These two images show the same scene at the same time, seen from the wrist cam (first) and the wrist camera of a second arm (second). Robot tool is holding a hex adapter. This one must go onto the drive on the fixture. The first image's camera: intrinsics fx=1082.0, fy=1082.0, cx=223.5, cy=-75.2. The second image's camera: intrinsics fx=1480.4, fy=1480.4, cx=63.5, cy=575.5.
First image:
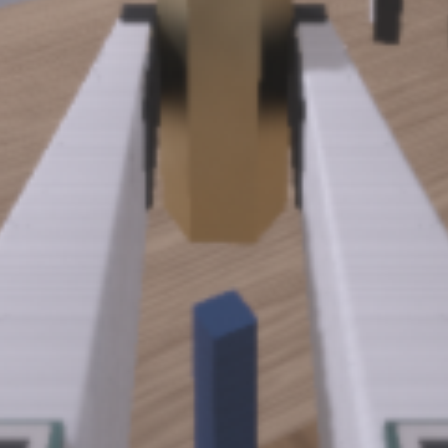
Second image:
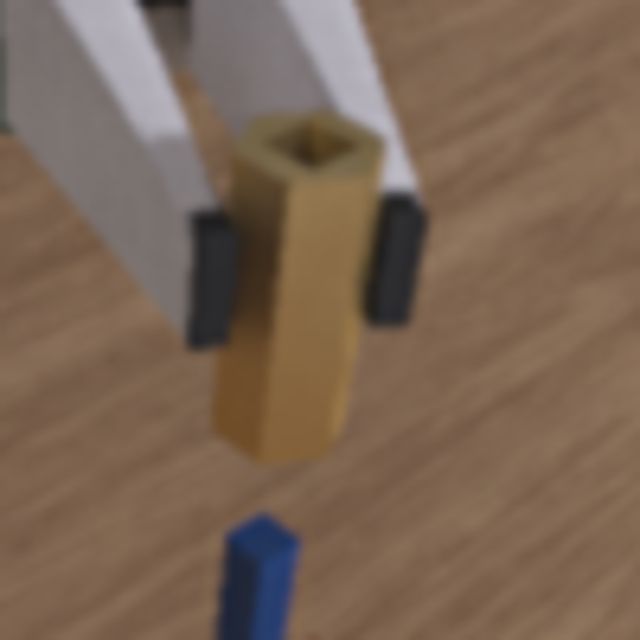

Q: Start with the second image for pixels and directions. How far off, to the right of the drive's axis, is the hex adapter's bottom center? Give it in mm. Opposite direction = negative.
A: -0.1
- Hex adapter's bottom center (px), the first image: (224, 207)
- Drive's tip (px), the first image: (224, 312)
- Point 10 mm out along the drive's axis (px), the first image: (224, 270)
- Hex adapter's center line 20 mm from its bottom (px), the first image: (224, 112)
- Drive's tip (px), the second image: (262, 536)
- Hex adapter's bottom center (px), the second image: (277, 425)
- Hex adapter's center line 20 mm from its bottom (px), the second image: (290, 319)
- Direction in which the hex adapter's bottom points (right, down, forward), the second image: [0.01, 0.71, 0.70]
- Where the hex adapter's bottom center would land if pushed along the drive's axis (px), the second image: (262, 537)
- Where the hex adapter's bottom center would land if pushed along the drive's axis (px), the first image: (224, 312)
